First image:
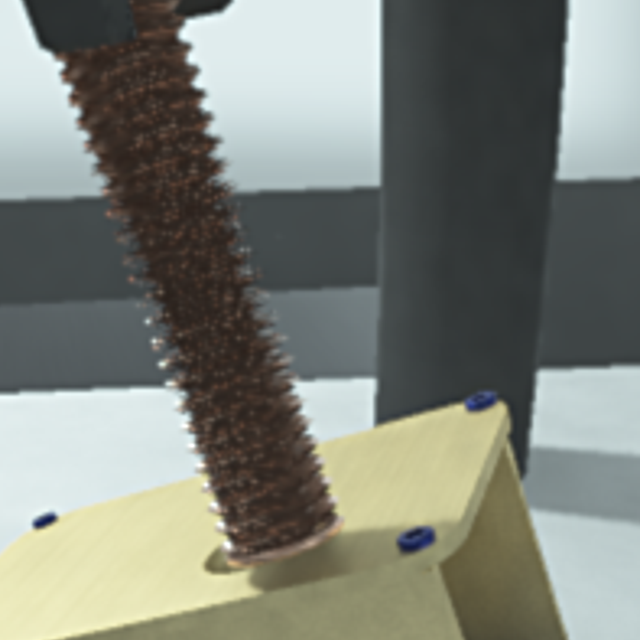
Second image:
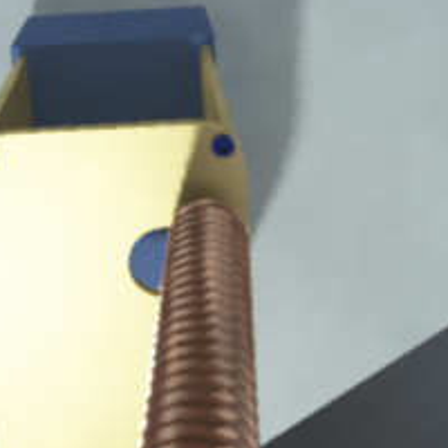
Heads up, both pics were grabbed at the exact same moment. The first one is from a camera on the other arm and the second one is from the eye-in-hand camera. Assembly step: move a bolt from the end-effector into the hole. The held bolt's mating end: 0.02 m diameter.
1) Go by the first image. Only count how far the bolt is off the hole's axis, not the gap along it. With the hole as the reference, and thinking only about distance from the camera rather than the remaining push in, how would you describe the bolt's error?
Closer to the camera than the target

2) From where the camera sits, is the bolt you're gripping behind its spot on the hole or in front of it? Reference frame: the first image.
In front

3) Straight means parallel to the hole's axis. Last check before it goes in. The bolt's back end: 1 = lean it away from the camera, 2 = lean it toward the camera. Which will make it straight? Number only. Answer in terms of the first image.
2

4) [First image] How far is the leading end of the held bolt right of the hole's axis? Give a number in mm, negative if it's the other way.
+4.0

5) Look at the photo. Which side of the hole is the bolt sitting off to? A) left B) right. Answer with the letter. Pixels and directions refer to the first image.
B

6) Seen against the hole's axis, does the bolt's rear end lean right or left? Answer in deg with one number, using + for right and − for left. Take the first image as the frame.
+3

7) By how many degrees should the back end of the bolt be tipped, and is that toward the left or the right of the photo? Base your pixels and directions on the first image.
3°, toward the left.
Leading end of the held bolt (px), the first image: (286, 544)
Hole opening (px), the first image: (259, 544)
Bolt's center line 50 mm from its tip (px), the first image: (179, 221)
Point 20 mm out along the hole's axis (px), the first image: (215, 433)
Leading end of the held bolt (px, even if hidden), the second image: (209, 233)
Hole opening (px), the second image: (166, 262)
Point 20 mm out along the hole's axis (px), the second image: (170, 320)
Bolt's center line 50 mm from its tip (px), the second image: (200, 407)
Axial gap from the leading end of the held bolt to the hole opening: 2.9 mm
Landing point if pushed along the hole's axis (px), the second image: (207, 226)
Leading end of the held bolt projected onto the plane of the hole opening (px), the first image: (293, 561)

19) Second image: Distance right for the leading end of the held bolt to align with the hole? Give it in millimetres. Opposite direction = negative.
-11.3

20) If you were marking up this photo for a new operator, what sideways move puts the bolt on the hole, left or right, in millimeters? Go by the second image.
Left, 11.3 mm
